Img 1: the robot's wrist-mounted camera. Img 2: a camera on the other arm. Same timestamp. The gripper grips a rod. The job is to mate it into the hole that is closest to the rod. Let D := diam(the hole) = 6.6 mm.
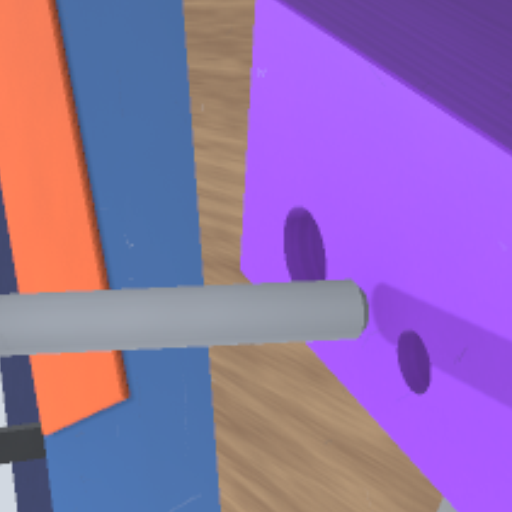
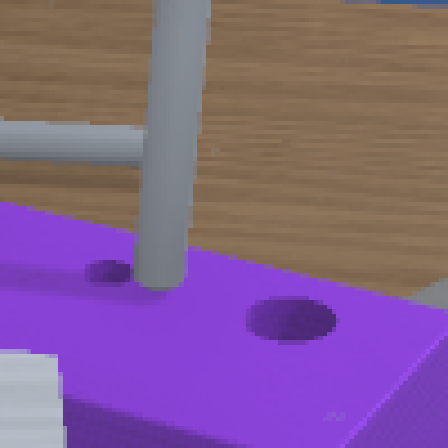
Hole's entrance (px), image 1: x=413, y=361
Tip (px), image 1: x=360, y=308
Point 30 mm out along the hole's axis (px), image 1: x=135, y=400
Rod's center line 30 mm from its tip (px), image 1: x=84, y=321
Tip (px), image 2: x=158, y=281
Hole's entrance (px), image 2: x=107, y=272
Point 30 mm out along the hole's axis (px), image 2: x=104, y=51
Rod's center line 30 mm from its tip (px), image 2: x=177, y=64
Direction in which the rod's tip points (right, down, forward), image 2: [-0.04, 0.84, 0.55]
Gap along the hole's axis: 0.002 m
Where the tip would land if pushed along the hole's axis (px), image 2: x=158, y=294
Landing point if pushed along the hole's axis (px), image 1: x=375, y=306
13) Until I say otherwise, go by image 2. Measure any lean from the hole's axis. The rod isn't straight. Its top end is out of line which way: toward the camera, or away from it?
toward
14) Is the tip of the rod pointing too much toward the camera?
No
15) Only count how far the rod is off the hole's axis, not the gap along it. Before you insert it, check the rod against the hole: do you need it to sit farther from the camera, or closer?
Farther
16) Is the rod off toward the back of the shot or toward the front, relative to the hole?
Toward the front
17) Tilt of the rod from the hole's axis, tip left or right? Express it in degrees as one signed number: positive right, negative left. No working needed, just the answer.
-4.5
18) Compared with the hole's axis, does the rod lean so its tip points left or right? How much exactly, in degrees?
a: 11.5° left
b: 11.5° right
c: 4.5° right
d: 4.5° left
d
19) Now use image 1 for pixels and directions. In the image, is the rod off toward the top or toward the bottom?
Top
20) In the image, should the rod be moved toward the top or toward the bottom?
Bottom
